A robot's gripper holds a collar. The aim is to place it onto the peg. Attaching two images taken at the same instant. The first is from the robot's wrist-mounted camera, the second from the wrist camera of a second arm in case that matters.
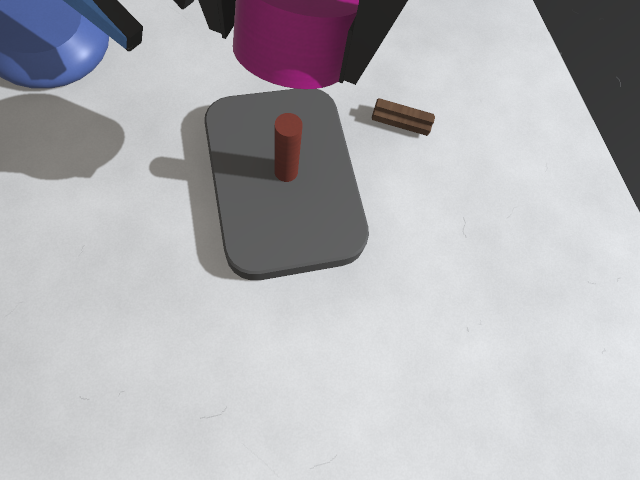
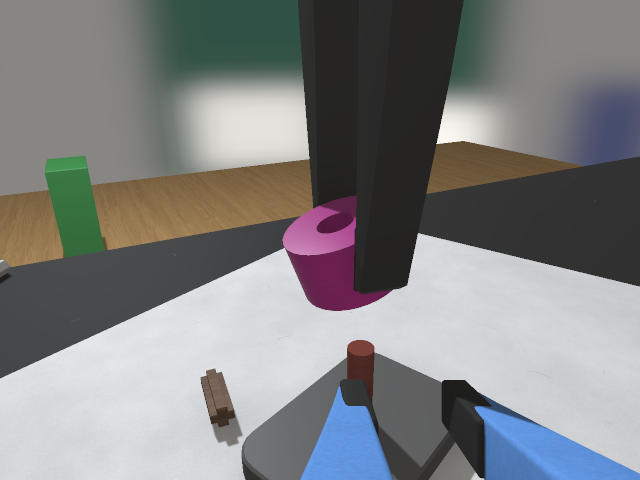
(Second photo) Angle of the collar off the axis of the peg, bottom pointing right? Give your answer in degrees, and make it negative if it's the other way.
18

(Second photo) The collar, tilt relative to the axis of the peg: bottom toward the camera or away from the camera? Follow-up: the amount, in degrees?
8 degrees away

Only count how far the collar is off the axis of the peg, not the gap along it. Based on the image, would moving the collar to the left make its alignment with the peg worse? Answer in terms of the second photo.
Yes

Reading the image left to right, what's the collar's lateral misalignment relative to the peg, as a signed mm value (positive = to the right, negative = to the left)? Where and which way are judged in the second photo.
-3 mm

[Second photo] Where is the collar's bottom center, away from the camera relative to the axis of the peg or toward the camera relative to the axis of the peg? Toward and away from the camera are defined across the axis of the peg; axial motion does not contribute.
Toward

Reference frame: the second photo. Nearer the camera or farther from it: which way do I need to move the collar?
Farther from it.

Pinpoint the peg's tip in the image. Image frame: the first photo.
[288, 124]

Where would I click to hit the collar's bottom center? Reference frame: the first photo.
[291, 55]

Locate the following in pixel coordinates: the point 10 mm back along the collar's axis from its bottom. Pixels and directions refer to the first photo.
[296, 24]

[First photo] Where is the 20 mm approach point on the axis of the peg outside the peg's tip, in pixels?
[290, 88]

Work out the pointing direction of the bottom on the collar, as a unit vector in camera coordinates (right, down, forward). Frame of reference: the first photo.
[-0.20, 0.63, 0.75]

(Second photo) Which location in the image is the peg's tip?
[360, 347]

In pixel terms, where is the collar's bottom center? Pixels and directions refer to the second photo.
[354, 276]

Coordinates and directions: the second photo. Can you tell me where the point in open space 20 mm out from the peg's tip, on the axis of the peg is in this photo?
[362, 300]

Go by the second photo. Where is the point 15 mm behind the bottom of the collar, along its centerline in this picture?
[341, 239]

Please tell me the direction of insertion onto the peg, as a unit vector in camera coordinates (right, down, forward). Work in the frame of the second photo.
[0.01, 0.93, 0.38]

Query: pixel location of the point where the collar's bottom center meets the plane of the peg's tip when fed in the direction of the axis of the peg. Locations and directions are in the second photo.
[353, 352]

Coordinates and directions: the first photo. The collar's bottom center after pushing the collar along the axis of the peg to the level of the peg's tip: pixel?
[288, 115]

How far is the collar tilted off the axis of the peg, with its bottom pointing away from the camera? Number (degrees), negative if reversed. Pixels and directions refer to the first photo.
-19

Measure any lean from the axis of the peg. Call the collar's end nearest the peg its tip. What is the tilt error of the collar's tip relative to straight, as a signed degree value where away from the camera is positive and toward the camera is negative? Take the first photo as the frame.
-19°
